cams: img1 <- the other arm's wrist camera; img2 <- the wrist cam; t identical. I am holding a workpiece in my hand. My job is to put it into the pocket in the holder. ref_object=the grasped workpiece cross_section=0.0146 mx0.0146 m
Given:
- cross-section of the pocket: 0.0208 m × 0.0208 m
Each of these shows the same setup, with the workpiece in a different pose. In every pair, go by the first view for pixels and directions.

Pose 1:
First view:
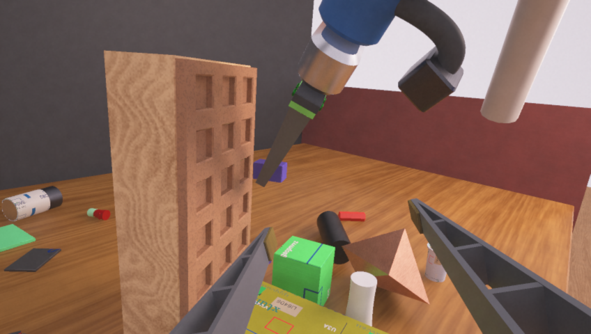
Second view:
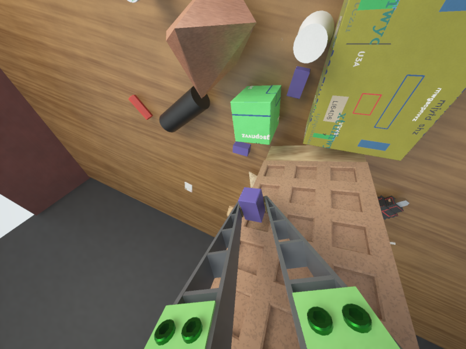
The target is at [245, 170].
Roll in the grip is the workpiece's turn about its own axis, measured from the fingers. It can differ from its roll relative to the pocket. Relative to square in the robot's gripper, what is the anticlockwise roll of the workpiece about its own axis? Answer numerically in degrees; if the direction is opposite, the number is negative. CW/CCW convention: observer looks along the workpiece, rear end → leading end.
-24.0

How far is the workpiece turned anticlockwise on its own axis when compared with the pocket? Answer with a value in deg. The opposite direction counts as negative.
0.0

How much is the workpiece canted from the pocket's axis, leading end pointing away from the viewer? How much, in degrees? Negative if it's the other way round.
+0.1

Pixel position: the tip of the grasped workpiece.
[255, 168]

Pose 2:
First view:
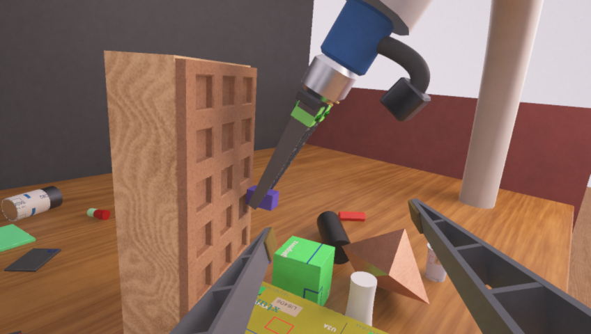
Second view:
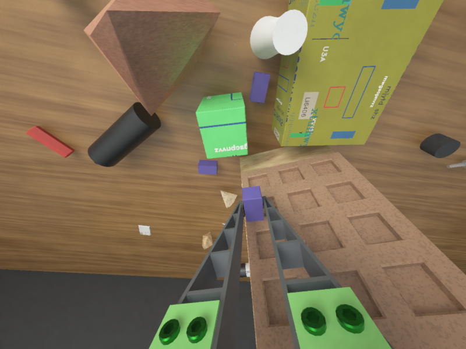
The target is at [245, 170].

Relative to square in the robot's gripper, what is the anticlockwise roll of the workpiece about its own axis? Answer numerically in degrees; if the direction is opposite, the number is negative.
-0.4

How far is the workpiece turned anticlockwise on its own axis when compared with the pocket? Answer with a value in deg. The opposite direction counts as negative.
-0.6

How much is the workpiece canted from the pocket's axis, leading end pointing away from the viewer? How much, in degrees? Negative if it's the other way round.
+4.4

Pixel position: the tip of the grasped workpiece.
[249, 194]

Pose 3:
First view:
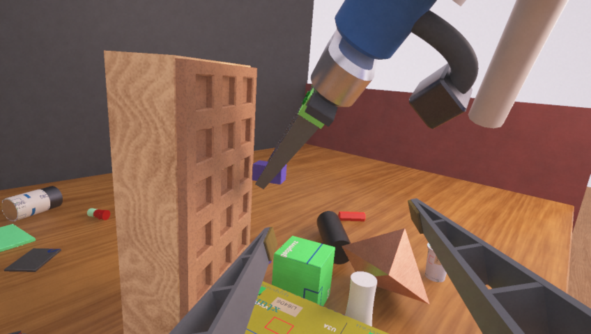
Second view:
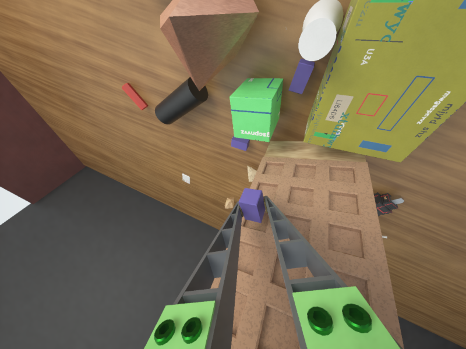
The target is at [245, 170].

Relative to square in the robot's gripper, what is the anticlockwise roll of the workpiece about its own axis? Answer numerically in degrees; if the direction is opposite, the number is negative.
-25.0

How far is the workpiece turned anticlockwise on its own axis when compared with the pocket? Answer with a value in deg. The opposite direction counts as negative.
0.0

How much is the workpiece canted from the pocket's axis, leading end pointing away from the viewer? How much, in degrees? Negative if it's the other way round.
0.0

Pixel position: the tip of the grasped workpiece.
[255, 170]

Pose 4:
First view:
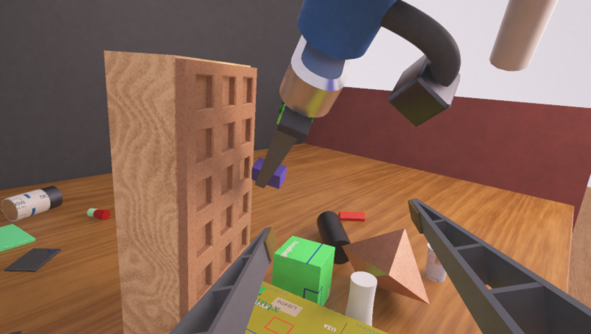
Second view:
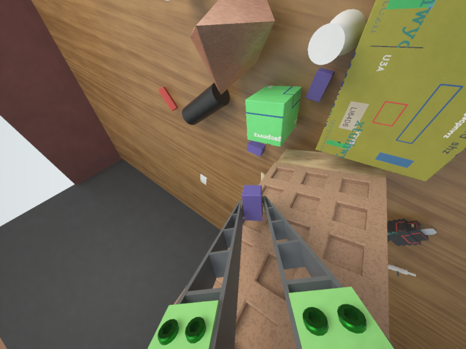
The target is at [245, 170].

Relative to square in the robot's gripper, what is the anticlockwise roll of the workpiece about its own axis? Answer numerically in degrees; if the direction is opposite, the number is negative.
-8.5

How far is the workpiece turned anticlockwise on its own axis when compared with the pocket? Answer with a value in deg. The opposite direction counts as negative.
+25.4

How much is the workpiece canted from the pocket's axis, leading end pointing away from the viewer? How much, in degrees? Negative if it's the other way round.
-2.2

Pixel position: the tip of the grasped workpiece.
[255, 168]

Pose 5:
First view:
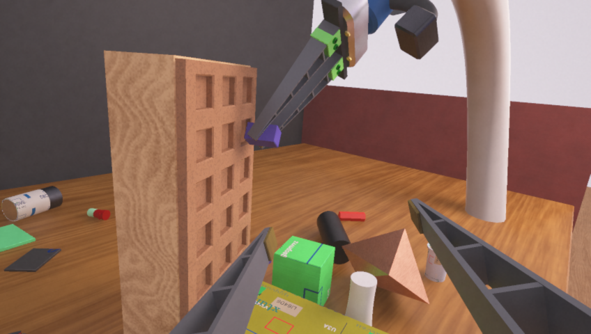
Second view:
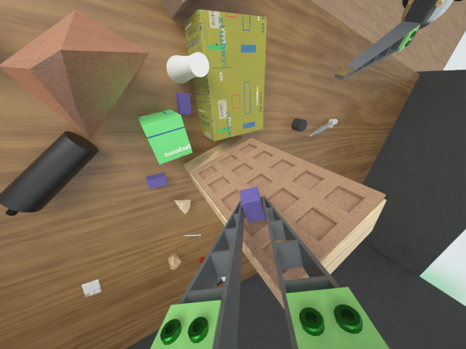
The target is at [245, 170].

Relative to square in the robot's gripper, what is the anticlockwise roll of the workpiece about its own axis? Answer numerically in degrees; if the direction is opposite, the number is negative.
0.0

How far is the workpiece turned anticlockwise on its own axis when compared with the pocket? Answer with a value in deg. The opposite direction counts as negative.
-31.1

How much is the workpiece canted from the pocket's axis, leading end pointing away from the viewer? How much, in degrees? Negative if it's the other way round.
-0.8

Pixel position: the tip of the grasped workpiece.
[248, 133]

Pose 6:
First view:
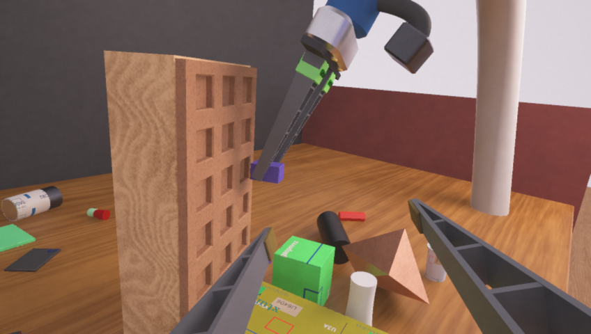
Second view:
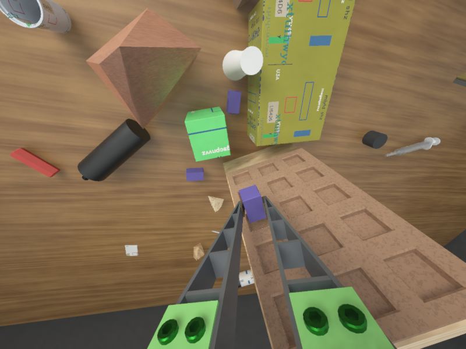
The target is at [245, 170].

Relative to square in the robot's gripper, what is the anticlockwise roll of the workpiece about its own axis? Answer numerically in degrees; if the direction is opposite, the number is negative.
+10.6

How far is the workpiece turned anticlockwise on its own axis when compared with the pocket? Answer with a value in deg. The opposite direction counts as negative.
0.0

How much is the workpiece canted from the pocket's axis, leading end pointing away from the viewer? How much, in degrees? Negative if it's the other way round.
+0.3

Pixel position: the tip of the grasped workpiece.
[253, 169]
